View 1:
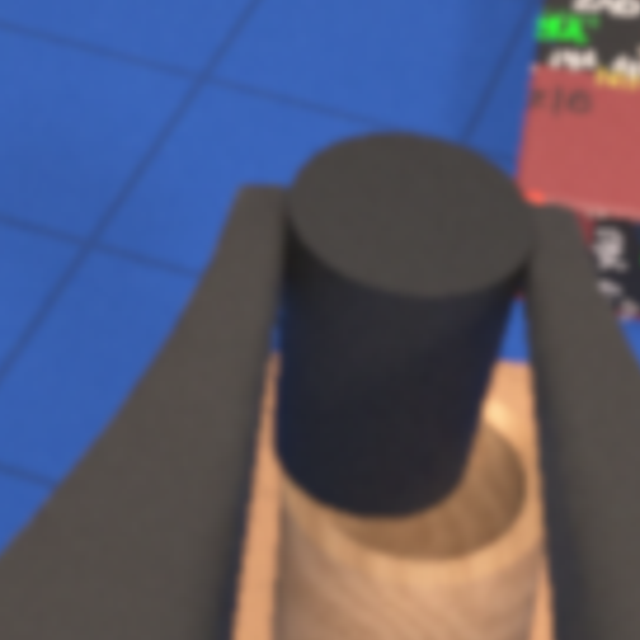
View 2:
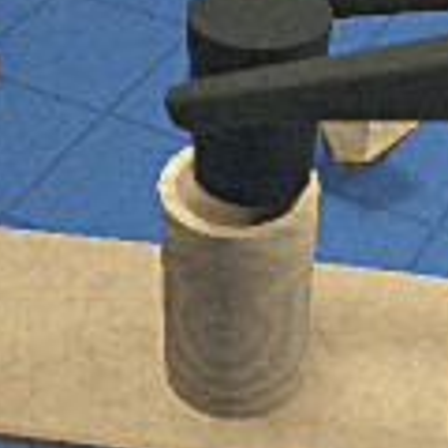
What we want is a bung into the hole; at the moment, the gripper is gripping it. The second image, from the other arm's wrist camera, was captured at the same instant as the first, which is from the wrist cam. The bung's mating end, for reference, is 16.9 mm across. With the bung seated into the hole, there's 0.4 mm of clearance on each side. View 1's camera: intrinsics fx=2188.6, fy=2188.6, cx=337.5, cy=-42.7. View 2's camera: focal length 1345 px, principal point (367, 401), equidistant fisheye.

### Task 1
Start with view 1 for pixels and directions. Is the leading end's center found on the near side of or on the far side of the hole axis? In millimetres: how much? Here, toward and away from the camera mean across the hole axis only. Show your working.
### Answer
View 1: leading end at (370, 442), hole at (418, 475)
View 2: leading end at (252, 171), hole at (238, 184)
Let g be the gap along the axis, d the offset away from view 1's camera, and s the offset to the right in view 1
s ≈ -4.0 mm
In view 1 it looks 2.0 mm out along the axis: 0.68 g + 0.73 d + 0.01 s = 2.0
In view 2 it looks 1.8 mm across the axis (right is positive): -0.97 d + 0.24 s = 1.8
Solving: g = 6.1 mm, d = -2.8 mm
Answer: Near side, 2.8 mm
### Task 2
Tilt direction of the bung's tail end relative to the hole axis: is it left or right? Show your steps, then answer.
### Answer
Leading end at (370, 442)
20 mm back along its center line: (404, 250)
If it were straight, that would be at (389, 249)
The difference has a component of 15.6 px right
At about 13.74 px/mm, that's 15.6 / 13.74 = 1.1 mm
Its tail end leans asin(1.1 / 20) = 3° that way, so its leading end points left
Answer: Right
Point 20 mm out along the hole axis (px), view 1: (439, 291)
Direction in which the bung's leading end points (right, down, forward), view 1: [-0.12, 0.82, 0.56]
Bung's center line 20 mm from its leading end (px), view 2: (258, 39)
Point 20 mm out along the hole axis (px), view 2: (242, 63)
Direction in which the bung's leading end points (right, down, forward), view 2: [-0.09, 0.71, 0.70]
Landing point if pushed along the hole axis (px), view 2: (251, 206)
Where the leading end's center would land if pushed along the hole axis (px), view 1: (365, 496)
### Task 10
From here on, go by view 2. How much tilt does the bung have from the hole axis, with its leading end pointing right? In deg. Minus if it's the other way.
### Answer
-1
